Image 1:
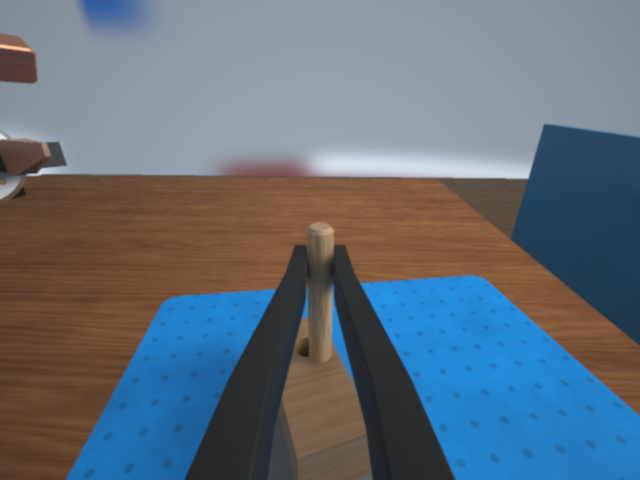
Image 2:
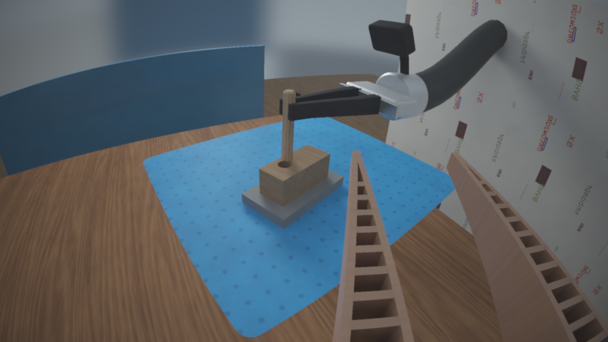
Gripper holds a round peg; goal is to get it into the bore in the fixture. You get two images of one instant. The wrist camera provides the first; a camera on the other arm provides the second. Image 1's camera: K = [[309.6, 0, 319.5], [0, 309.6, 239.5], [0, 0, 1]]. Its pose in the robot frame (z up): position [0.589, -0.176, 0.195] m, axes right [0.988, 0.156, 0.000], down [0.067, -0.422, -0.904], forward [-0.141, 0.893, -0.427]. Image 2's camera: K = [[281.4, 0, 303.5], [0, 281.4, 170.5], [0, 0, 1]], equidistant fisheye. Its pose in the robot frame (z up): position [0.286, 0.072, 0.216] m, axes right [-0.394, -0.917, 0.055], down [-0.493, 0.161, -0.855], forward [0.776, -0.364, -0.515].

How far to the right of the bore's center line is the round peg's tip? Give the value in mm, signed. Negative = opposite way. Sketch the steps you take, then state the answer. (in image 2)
Tip at x=287, y=159, bore at x=284, y=164
Gap along the axis ≈ 0.2 mm
Pushed straight in, it lands at x=287, y=160
Its miss has a component of 2.4 px right
Scale that way ≈ 0.83 px/mm
Offset = 2.4 / 0.83 = 2.9 mm
Final answer: 2.9
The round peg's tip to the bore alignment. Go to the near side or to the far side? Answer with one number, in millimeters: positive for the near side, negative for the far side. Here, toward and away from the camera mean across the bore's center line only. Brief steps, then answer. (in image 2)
Image 2: tip at x=287, y=159, bore at x=284, y=164
Image 1: tip at x=320, y=356, bore at x=307, y=347
Let g be the gap along the axis, d the offset away from image 2's camera, and s the offset to the right in image 2
s ≈ 2.9 mm
In image 2 it looks 5.5 mm out along the axis: 0.87 g + 0.5 d = 5.5
In image 1 it looks 7.5 mm across the axis (right is positive): 0.84 d - 0.54 s = 7.5
Solving: g = 0.1 mm, d = 10.8 mm
Final answer: 10.8
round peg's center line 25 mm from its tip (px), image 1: x=320, y=324
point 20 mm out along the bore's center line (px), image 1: x=307, y=322
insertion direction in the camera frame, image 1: [0.00, 0.90, 0.43]
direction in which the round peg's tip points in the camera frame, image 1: [0.00, 0.90, 0.43]
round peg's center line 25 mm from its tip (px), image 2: x=287, y=141
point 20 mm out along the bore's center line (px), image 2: x=284, y=149
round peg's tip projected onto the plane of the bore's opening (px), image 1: x=320, y=356
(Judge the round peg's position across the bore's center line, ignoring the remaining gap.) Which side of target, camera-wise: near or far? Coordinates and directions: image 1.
Near.
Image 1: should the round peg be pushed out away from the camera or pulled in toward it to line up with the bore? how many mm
pushed out away from the camera, 8.2 mm
